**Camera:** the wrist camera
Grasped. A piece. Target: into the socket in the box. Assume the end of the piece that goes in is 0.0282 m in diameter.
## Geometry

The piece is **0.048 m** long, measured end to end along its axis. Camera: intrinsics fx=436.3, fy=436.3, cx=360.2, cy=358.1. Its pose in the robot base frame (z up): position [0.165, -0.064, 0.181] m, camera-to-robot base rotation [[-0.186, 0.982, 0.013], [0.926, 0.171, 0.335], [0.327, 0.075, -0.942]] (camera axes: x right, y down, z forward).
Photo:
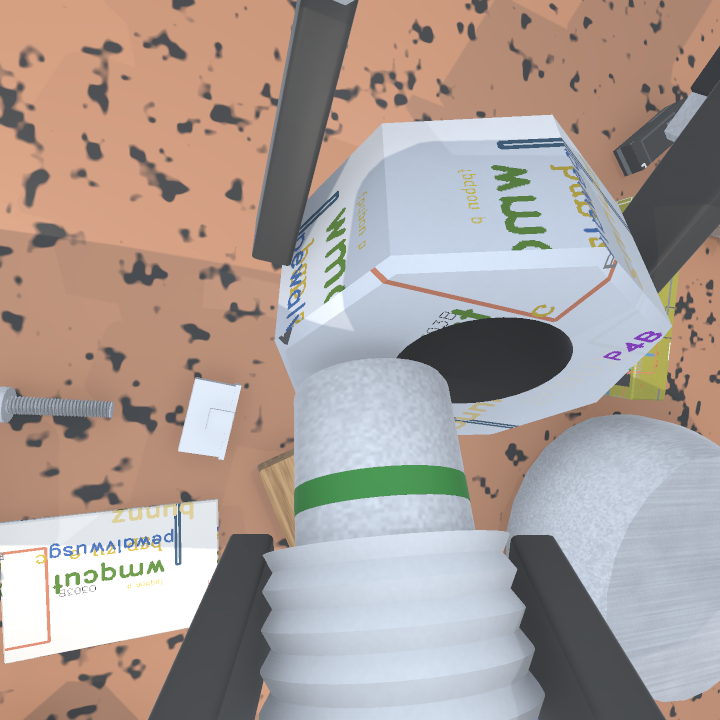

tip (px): (370, 391)
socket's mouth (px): (478, 367)
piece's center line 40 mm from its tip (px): (395, 648)
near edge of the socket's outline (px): (485, 318)
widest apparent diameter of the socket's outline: 182 px
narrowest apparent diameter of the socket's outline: 82 px
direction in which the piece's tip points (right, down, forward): [-0.08, -0.88, 0.46]
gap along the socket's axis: 3.4 mm
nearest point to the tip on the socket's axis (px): (481, 384)
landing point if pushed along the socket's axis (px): (370, 375)

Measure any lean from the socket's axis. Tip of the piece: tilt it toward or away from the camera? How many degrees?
Away, 3°

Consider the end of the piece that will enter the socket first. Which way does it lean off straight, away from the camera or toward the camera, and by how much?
Toward the camera, 3°

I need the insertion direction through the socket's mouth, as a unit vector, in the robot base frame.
[-0.84, 0.01, -0.54]

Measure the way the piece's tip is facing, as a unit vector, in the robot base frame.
[-0.85, -0.07, -0.53]

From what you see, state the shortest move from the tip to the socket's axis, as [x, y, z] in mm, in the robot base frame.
[-5.2, 17.6, 8.4]

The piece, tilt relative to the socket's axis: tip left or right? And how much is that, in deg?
left, 3°

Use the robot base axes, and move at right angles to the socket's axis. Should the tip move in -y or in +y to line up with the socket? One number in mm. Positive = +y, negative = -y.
17.6
